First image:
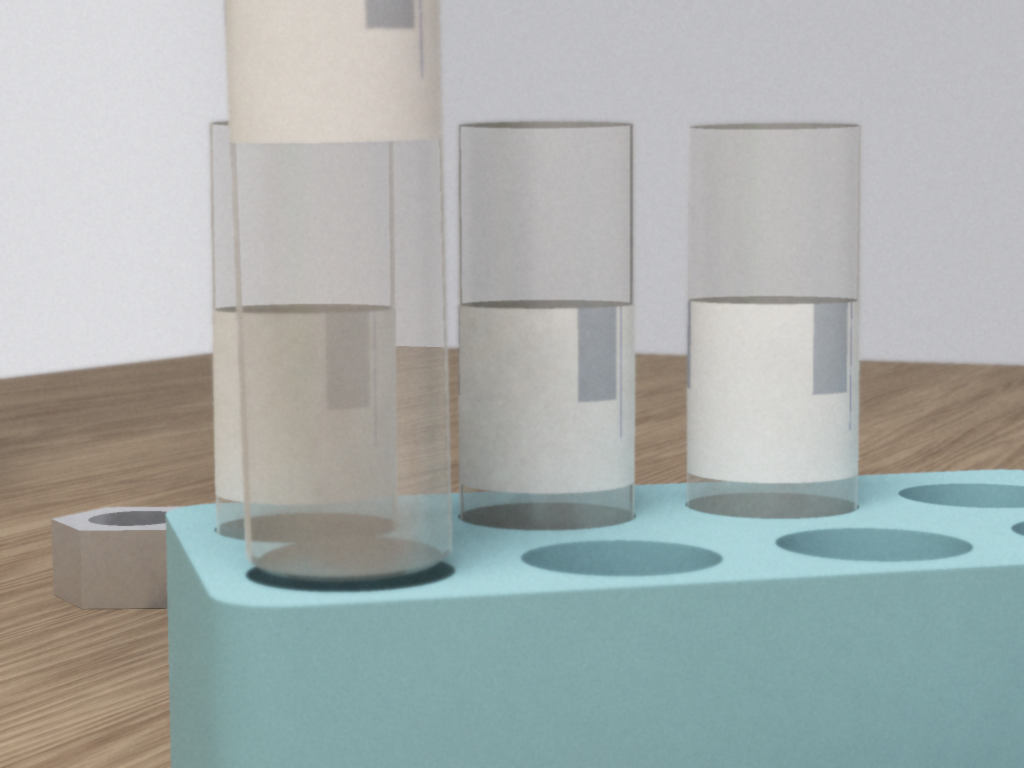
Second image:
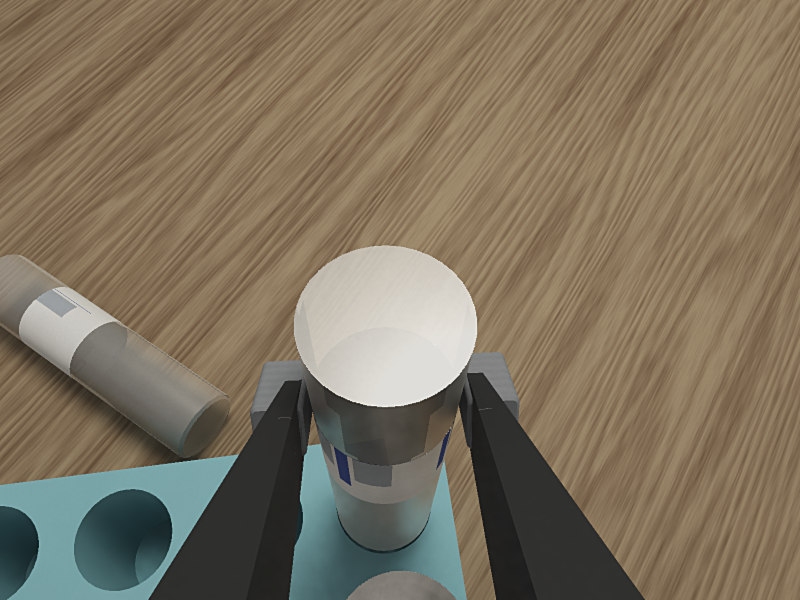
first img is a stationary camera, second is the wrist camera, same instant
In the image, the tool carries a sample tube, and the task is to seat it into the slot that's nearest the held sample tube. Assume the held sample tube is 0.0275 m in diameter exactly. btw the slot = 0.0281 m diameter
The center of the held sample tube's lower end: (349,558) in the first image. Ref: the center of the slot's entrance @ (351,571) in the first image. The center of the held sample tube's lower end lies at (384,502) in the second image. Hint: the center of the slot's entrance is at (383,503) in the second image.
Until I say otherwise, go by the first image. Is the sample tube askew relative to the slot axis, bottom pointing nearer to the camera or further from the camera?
Further
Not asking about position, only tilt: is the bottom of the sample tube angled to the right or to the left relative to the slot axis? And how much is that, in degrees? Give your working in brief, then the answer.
Bottom at (349,558)
50 mm back along its center line: (338,183)
If it were straight, that would be at (345,182)
The difference has a component of 6.9 px to the left
At about 7.68 px/mm, that's 6.9 / 7.68 = 0.9 mm
Its upper end leans asin(0.9 / 50) = 1° that way, so its bottom points to the right
Answer: 1° right
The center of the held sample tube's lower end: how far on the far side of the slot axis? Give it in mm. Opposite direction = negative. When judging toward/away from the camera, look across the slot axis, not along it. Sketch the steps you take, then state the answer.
Bottom at (349,558), slot at (351,571)
Gap along the axis ≈ 1.9 mm
Pushed straight in, it lands at (350,571)
Its miss has a component of 0.0 px further from the camera
Scale that way ≈ 1.39 px/mm
Offset = 0.0 / 1.39 = 0.0 mm
Answer: 0.0
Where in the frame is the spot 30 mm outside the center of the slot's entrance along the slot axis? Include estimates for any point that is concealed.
(348,348)
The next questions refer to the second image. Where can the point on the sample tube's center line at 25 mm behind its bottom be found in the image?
(384,478)
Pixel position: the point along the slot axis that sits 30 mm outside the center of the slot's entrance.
(381,481)
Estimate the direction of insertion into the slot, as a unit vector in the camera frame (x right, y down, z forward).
[0.00, 0.46, 0.89]
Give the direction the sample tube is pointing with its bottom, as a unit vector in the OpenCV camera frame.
[-0.02, 0.51, 0.86]
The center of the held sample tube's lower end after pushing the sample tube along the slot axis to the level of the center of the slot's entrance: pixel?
(384,503)
